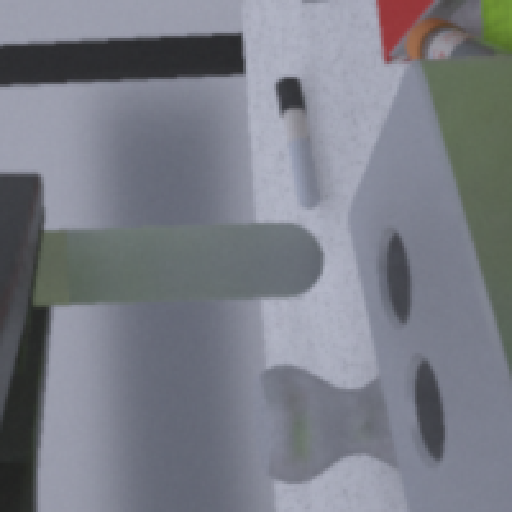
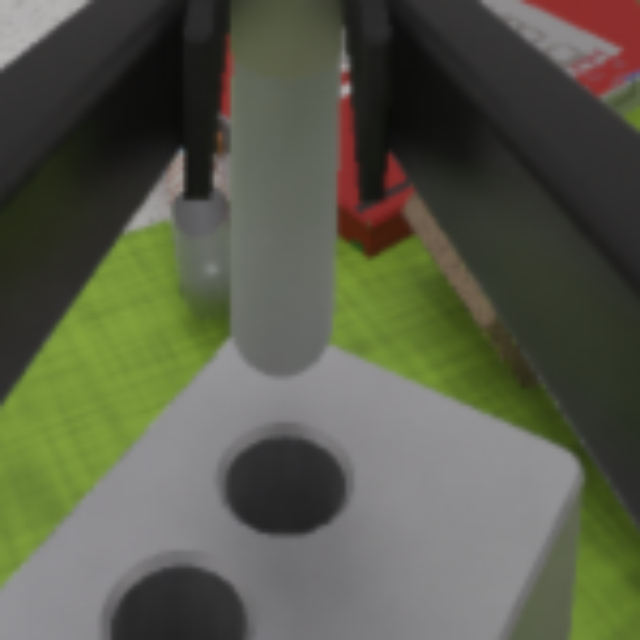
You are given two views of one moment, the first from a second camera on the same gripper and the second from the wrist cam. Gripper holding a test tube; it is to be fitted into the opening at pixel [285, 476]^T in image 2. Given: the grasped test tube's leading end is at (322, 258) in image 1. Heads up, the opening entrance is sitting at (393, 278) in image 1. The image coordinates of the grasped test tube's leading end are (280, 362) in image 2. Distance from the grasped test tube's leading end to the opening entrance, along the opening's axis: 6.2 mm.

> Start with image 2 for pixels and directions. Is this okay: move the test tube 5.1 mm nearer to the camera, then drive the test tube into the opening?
Yes. It's already straight, so go ahead.
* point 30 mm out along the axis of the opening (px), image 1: (109, 288)
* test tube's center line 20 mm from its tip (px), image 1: (141, 264)
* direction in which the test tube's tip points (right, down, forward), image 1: [1.00, -0.04, -0.04]
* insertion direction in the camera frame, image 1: [1.00, -0.04, -0.04]
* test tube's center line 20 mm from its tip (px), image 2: (284, 144)
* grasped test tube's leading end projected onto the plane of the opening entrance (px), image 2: (280, 426)
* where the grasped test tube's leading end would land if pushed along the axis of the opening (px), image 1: (379, 256)
